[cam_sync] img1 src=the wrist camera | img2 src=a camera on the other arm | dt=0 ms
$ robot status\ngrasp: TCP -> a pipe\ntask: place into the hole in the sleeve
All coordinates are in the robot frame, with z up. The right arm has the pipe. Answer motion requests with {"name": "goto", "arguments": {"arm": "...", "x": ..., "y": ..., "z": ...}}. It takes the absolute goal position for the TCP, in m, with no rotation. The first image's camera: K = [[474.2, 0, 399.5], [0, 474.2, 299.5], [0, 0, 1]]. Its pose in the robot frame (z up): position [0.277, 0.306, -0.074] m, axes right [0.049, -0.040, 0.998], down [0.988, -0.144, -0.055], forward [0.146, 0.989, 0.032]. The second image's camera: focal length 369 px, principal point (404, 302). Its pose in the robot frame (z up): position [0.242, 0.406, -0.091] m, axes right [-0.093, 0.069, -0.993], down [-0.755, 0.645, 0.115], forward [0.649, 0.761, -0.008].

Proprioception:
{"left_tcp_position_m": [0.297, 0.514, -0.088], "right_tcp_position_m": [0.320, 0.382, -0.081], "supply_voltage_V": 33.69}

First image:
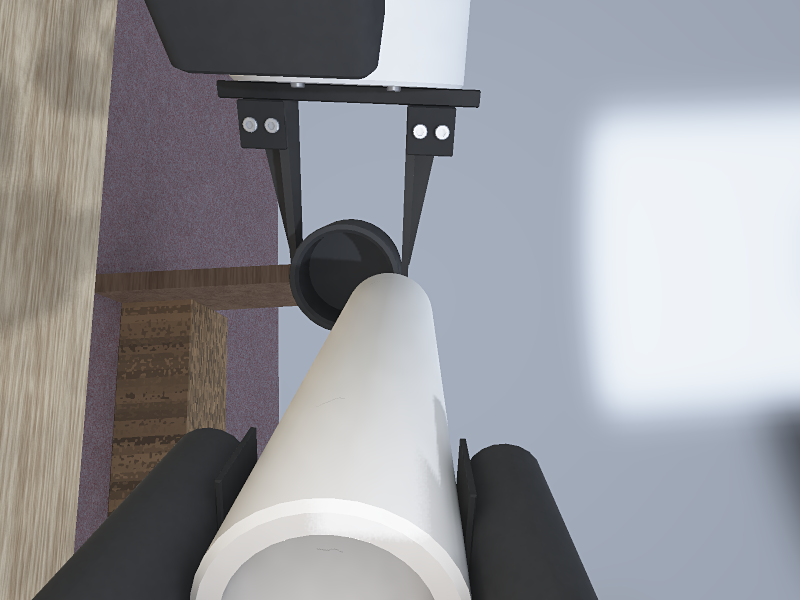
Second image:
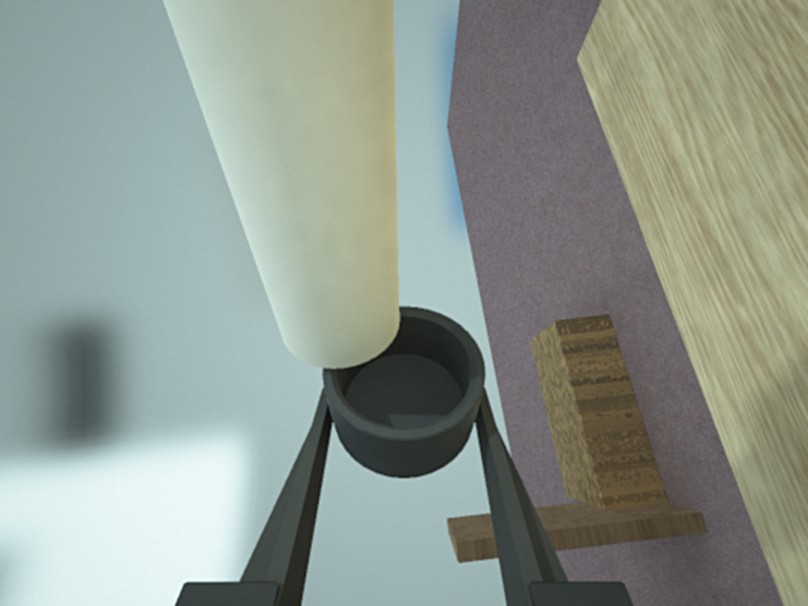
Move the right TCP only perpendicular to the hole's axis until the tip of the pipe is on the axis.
{"name": "goto", "arguments": {"arm": "right", "x": 0.306, "y": 0.382, "z": -0.098}}
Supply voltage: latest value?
33.69 V
